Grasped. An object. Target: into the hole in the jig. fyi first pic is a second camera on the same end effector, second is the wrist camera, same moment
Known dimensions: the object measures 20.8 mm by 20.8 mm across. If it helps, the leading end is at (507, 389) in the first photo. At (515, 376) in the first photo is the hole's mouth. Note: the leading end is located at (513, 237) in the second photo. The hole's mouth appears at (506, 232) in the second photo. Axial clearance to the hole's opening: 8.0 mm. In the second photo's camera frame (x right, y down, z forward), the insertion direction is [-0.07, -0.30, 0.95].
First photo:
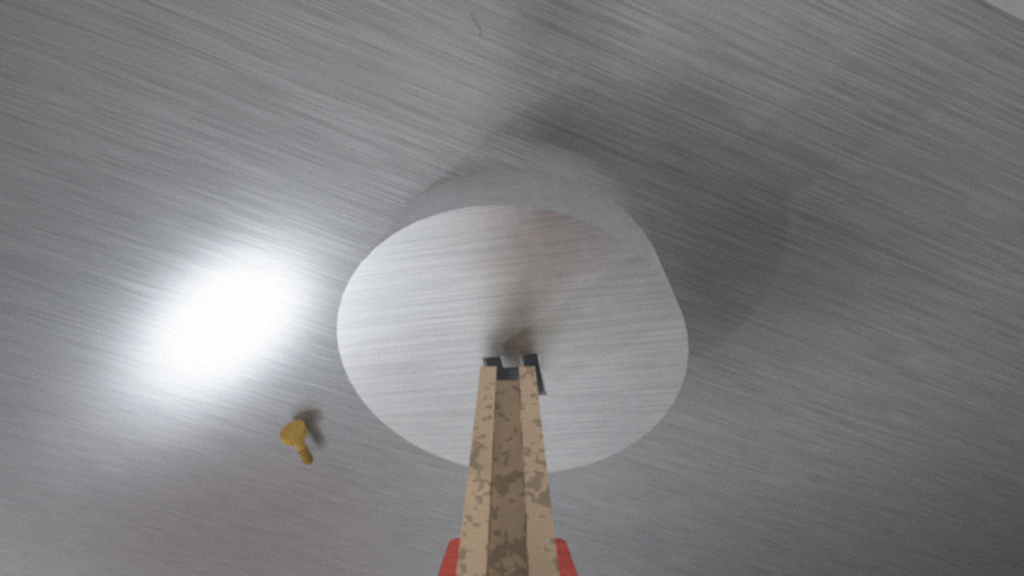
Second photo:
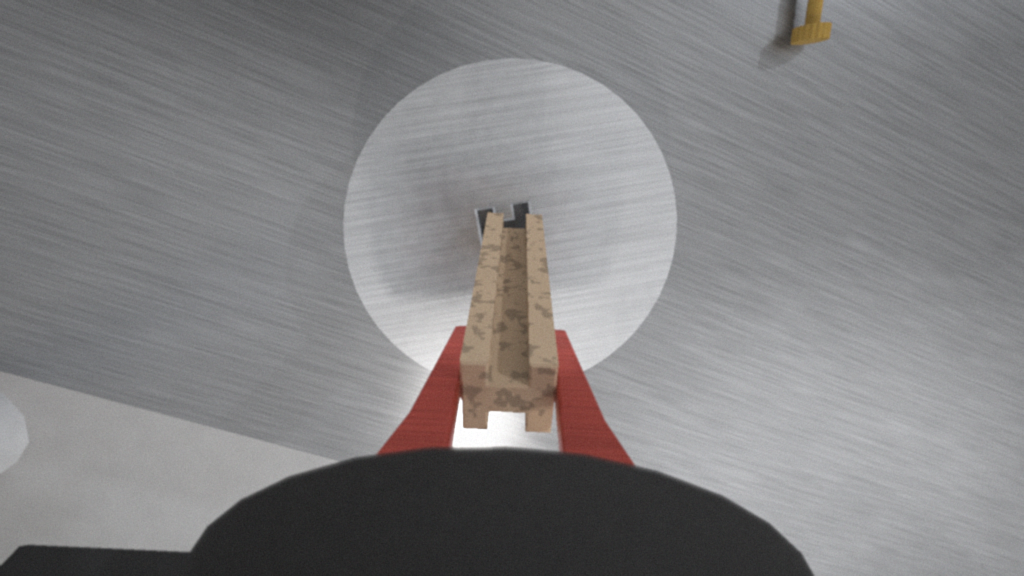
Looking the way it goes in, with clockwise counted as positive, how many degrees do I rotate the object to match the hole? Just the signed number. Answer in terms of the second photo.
-10
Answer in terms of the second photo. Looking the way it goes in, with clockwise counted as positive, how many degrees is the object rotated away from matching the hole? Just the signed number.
+10
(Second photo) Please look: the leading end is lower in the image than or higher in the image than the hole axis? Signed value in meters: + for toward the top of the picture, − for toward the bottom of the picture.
-0.001
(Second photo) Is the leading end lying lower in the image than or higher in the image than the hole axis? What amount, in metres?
lower, 0.001 m
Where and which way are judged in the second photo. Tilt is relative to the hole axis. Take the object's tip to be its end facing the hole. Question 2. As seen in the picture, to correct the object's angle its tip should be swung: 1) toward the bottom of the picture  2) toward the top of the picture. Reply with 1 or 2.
1
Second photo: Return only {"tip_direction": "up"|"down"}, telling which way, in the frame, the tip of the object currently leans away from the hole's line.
{"tip_direction": "up"}
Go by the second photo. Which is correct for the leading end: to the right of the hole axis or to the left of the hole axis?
right
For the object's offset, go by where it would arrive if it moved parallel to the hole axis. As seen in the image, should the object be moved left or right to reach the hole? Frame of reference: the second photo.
Left
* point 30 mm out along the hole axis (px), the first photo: (509, 437)
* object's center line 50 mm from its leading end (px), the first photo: (507, 488)
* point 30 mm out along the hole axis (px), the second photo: (512, 248)
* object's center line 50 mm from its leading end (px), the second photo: (511, 307)
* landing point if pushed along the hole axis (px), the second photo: (512, 234)
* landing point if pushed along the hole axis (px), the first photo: (509, 374)
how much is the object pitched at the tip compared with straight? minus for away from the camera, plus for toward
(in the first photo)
-13°
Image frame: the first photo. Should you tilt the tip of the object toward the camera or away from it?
toward
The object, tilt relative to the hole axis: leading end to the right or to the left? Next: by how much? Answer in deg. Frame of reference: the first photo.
left, 4 degrees
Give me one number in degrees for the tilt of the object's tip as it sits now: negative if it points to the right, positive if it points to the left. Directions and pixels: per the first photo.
+4°
